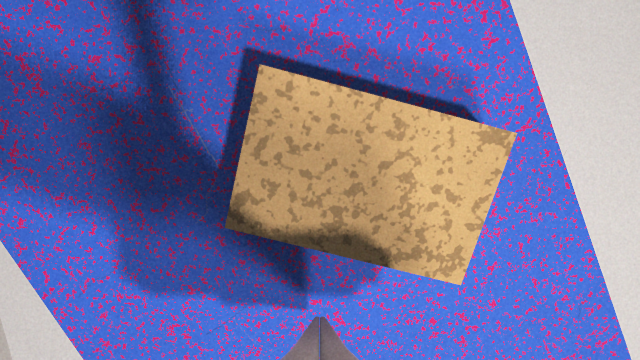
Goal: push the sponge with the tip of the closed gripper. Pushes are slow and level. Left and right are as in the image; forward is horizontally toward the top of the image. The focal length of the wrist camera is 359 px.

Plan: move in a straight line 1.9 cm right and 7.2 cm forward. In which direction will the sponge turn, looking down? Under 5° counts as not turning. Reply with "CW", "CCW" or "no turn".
no turn

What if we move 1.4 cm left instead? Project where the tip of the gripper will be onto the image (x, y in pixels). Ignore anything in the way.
(287, 333)

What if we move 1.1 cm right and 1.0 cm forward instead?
(345, 312)

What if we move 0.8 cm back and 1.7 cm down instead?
(319, 326)

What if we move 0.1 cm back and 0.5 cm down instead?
(319, 328)
